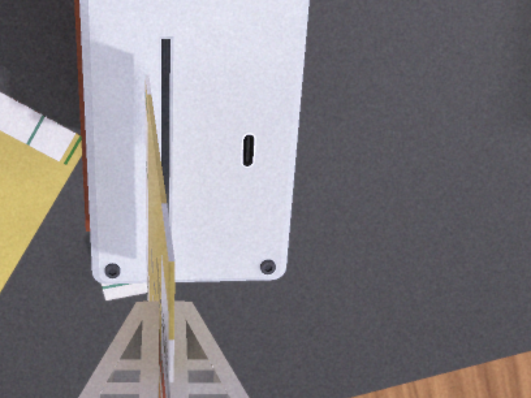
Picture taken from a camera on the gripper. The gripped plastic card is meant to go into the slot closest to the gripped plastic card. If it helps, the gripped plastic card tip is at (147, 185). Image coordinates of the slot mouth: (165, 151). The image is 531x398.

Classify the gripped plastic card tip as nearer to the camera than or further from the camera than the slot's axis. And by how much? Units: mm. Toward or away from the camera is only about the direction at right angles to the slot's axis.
further, 3.2 mm
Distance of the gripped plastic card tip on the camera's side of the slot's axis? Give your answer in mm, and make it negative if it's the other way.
-3.2
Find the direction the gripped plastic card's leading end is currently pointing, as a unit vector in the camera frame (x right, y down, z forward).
[-0.07, -0.54, 0.84]
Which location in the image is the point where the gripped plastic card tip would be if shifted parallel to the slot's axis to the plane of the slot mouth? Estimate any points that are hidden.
(145, 166)
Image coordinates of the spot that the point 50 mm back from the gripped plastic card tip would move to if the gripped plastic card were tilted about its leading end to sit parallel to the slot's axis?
(158, 293)
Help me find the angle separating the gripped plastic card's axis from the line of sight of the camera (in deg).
24°
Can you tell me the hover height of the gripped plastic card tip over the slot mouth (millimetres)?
11.8 mm
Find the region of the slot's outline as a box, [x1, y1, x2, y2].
[161, 41, 170, 248]
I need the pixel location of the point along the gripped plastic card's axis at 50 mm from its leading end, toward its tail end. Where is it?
(158, 293)
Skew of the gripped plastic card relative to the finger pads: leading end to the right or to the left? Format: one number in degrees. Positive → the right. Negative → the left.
-3
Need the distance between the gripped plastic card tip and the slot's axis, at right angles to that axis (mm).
6.3 mm
